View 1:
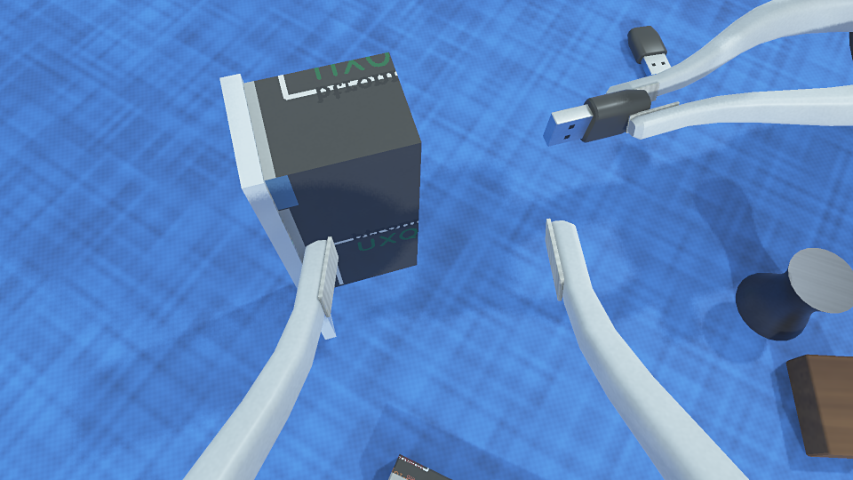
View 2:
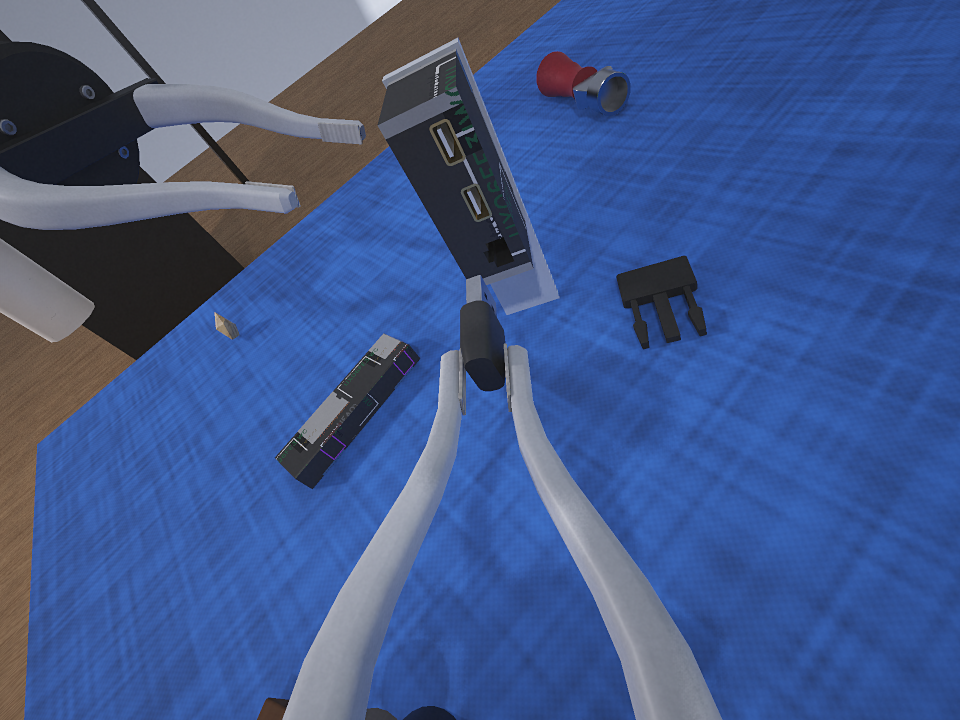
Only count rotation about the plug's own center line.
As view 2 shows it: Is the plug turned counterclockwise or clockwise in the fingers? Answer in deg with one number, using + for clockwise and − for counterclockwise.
-17
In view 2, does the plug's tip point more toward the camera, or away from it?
Away
